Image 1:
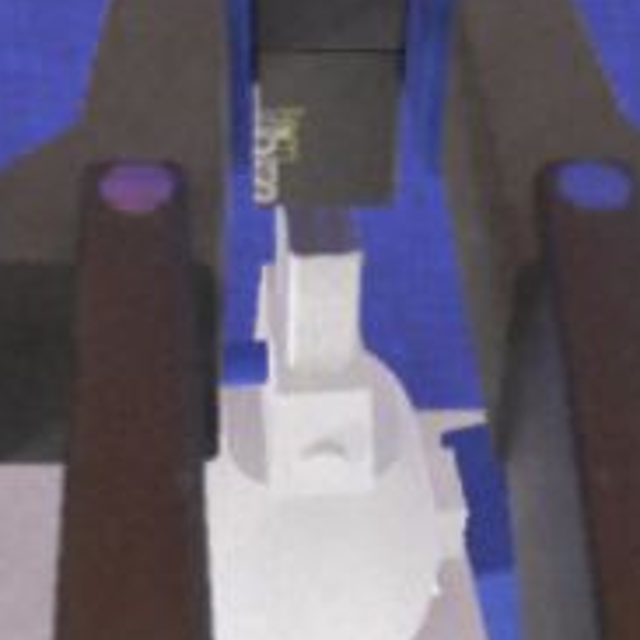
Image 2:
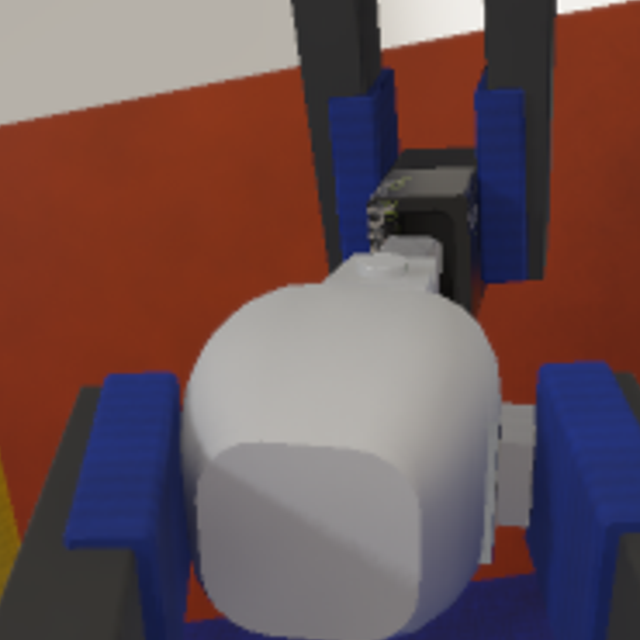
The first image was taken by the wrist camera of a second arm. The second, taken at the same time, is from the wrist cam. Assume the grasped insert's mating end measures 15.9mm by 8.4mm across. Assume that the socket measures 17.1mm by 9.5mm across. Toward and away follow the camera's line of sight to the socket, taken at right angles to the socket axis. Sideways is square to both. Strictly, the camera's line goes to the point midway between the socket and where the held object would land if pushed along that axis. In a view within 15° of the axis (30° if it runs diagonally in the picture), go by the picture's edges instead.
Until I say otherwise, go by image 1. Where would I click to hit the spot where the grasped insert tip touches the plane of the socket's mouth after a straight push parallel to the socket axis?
[319, 144]
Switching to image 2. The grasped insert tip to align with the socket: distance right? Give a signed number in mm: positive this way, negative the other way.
0.2
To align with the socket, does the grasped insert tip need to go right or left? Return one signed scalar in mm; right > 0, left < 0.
0.2
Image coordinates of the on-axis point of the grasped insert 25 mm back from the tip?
[386, 351]
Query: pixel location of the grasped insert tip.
[411, 288]
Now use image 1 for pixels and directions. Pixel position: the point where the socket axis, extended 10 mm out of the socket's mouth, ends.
[318, 213]
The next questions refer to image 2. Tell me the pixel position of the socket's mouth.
[420, 271]
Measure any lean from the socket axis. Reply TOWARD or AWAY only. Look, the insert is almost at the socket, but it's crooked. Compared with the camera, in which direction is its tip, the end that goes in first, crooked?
TOWARD
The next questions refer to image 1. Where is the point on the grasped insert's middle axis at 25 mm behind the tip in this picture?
[312, 361]
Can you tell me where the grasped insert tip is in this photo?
[317, 209]
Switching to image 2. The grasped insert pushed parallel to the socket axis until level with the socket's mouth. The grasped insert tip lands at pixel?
[419, 270]
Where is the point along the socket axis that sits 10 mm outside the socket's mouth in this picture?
[411, 290]
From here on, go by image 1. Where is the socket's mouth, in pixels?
[320, 143]
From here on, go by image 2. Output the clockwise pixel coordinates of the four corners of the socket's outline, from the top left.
[386, 217], [449, 215], [453, 323], [393, 324]
